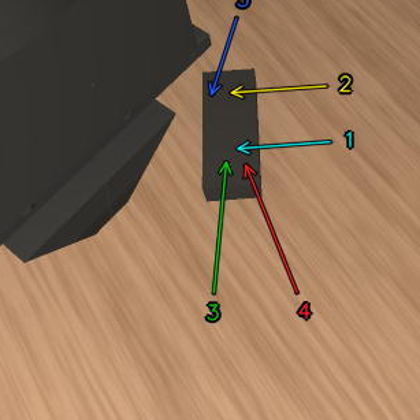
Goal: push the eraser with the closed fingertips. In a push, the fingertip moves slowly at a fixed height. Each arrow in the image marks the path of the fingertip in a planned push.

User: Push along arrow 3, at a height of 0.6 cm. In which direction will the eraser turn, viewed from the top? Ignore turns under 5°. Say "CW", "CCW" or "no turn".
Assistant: no turn

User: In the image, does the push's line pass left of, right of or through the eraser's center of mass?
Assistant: Through it

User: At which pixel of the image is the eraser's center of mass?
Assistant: [231, 132]

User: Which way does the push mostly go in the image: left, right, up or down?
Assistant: up

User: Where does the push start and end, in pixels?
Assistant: From [213, 293] to [226, 162]
